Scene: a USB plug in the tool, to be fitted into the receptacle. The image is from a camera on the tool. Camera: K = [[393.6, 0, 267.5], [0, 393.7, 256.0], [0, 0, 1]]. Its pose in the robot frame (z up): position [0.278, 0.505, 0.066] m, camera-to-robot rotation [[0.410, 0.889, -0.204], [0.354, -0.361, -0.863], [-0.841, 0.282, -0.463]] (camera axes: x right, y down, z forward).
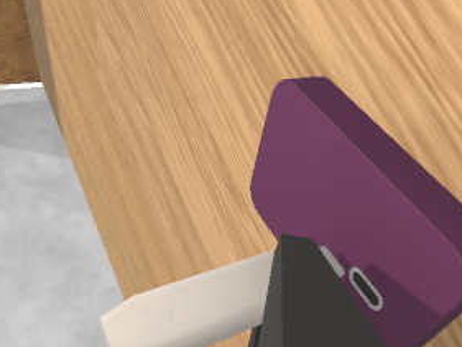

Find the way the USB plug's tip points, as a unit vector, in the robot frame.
[0.00, 0.00, -1.00]

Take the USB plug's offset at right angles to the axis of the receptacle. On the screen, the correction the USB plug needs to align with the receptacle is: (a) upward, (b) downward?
(b) downward

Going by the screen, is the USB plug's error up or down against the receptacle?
The error is up on the screen.

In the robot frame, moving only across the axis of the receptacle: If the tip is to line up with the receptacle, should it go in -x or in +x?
+x

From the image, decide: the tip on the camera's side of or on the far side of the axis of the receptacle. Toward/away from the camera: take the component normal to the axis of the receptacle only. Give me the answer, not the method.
far side

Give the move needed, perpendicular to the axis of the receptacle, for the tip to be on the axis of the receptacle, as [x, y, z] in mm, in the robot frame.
[8.3, 1.5, 0.0]
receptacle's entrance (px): [365, 288]
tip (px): [333, 260]
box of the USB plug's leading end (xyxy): [322, 245, 345, 276]
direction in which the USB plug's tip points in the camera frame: [0.84, -0.28, 0.46]
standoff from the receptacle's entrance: 3.2 mm
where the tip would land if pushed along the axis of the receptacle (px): [344, 256]
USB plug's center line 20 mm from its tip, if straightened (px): [255, 290]
